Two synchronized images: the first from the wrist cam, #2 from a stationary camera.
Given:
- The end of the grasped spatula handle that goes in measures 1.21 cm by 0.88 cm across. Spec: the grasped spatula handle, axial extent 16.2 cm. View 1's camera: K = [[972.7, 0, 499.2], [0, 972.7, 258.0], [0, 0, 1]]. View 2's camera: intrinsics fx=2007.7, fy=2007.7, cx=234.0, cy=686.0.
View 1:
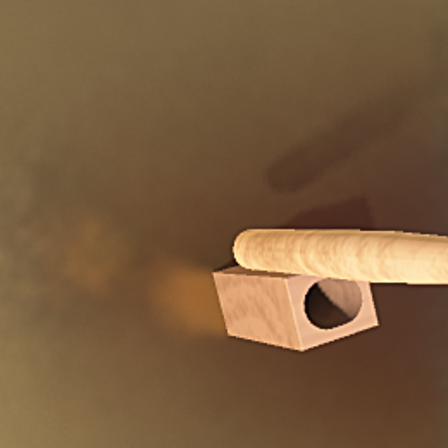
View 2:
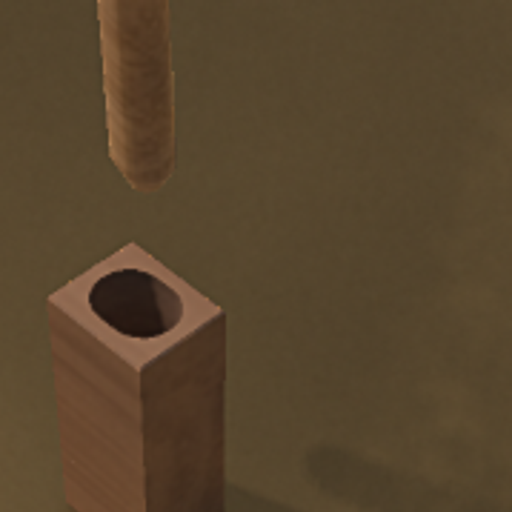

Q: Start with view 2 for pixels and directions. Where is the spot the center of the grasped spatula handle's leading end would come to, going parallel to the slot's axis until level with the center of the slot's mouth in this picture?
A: [144, 191]
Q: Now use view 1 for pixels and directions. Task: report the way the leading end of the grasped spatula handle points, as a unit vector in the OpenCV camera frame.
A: [-0.57, -0.03, 0.82]
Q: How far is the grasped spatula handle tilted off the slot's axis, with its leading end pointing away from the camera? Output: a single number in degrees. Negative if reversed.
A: 1
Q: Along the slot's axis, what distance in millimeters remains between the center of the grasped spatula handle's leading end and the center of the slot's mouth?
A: 3.0 mm
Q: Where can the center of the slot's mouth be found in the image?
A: [333, 302]
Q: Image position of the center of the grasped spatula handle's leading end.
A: [253, 248]
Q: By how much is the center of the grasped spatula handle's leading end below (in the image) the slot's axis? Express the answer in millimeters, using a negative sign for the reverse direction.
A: -11.0
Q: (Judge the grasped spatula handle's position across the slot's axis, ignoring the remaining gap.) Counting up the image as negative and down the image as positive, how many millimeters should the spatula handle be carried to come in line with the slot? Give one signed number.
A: +11.0 mm
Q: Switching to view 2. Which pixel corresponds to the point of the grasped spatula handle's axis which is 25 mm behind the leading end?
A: [136, 46]
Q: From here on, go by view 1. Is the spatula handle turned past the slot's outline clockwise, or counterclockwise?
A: clockwise
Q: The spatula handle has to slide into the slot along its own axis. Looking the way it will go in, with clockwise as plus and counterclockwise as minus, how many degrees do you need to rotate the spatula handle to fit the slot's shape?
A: -15°
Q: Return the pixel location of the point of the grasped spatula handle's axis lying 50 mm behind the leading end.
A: [353, 254]
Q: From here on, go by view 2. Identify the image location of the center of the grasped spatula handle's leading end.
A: [144, 177]
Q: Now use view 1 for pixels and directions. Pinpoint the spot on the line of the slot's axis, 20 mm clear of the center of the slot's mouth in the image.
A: [373, 306]
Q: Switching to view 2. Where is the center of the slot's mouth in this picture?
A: [135, 303]
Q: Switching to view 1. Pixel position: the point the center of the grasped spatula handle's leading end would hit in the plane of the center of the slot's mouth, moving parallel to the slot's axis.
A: [248, 248]
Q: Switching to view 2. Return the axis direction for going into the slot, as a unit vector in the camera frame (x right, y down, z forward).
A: [-0.01, 0.56, 0.83]
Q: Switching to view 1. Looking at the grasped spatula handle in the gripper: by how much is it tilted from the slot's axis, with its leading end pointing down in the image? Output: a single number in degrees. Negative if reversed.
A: -1
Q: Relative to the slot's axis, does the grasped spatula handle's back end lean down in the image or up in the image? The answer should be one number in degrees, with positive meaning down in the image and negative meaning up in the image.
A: 1
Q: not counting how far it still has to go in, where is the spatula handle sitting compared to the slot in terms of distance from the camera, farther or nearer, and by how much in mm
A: nearer, 21.9 mm
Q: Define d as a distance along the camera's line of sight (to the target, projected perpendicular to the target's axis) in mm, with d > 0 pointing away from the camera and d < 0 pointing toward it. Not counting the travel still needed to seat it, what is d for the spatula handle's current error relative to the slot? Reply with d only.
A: -21.9
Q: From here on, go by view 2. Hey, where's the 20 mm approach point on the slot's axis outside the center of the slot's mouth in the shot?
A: [131, 203]
